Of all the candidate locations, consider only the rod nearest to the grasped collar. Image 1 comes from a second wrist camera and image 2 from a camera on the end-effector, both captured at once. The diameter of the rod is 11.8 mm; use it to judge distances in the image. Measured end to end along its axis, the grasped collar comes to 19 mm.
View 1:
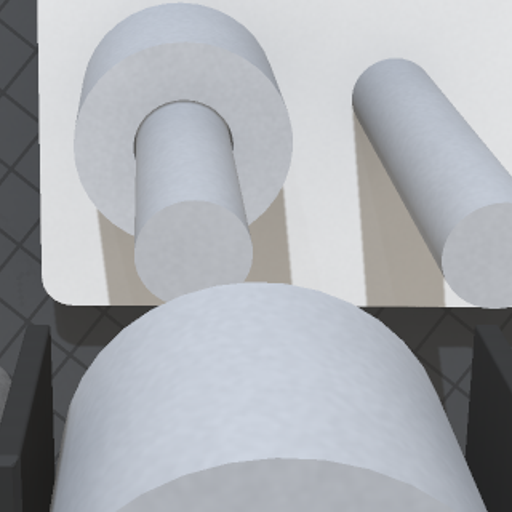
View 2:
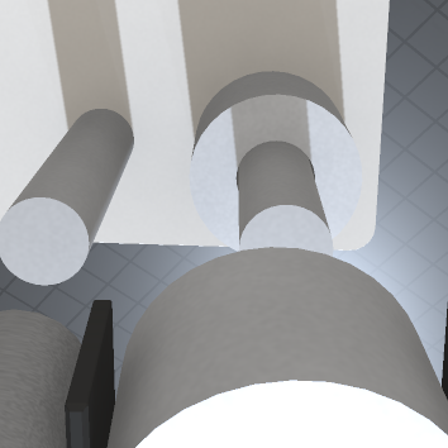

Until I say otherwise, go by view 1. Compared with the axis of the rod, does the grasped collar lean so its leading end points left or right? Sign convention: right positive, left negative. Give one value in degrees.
1
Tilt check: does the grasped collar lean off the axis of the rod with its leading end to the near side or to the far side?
far side
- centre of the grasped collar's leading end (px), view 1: (253,455)
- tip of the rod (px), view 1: (193,254)
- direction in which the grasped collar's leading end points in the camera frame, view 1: [0.00, -0.23, 0.97]
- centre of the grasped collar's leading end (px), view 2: (273,386)
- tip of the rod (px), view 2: (286,249)
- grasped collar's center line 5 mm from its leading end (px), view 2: (277,422)
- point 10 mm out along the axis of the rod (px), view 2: (291,285)
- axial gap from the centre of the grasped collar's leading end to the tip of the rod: 30.0 mm
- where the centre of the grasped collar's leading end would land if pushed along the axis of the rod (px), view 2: (262,250)
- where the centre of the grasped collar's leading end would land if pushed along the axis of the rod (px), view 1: (223,252)
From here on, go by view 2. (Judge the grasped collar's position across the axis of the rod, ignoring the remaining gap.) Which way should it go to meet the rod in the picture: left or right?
Right
